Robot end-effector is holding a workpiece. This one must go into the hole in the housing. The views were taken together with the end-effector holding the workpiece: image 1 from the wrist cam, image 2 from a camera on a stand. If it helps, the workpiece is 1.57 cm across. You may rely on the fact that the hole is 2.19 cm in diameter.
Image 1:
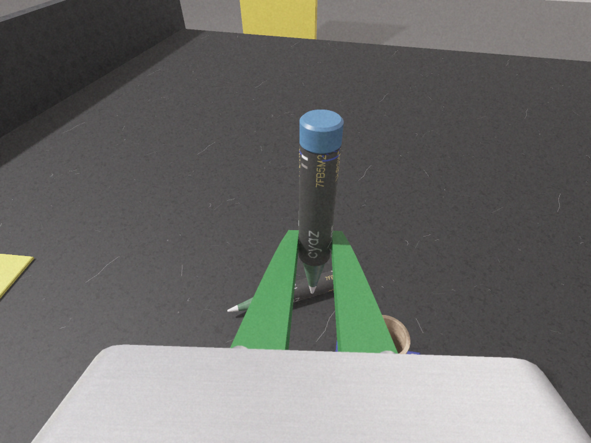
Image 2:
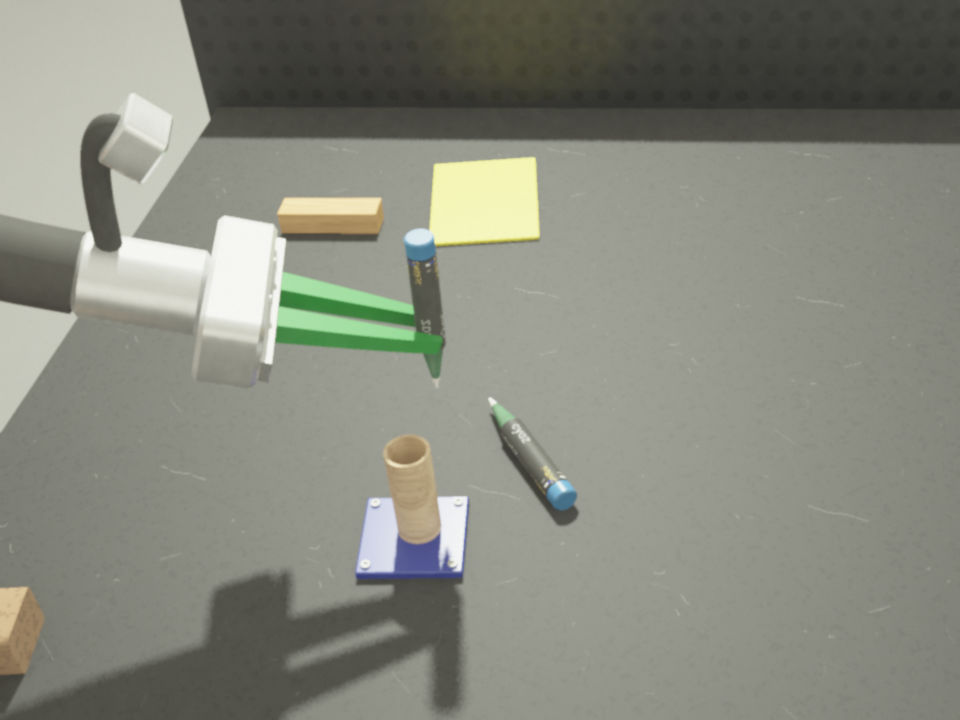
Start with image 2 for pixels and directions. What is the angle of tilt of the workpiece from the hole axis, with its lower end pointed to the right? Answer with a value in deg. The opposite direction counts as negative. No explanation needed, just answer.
-1
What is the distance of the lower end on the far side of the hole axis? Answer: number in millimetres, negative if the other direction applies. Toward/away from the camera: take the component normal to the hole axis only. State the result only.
+37.7
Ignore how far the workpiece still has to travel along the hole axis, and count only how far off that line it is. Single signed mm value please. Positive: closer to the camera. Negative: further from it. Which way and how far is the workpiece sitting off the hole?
-37.7
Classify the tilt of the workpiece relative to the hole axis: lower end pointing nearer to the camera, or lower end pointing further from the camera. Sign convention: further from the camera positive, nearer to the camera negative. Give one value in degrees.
+1
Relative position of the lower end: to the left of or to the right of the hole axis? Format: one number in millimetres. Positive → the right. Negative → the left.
+22.3
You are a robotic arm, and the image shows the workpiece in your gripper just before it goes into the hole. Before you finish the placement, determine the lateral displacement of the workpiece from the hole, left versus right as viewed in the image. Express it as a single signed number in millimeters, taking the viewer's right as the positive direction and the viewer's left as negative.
+22.3 mm
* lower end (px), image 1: [312, 292]
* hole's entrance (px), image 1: [385, 336]
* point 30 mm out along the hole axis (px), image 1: [395, 304]
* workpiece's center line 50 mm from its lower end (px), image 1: [315, 227]
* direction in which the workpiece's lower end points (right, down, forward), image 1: [-0.01, 0.73, 0.69]
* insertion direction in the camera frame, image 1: [0.01, 0.71, 0.70]
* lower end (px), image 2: [437, 386]
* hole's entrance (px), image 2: [406, 450]
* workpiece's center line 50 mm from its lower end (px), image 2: [428, 318]
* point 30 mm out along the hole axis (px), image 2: [399, 410]
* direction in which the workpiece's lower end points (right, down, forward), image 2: [0.07, 0.76, 0.65]
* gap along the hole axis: 9.9 mm
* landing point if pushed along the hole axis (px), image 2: [438, 399]
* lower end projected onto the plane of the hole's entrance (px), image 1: [311, 302]
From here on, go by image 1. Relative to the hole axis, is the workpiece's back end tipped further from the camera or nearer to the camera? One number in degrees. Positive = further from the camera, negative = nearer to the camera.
+1
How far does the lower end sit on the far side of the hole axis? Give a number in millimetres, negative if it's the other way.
+11.5
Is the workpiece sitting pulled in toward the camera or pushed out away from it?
Pushed out away from the camera, 11.5 mm.
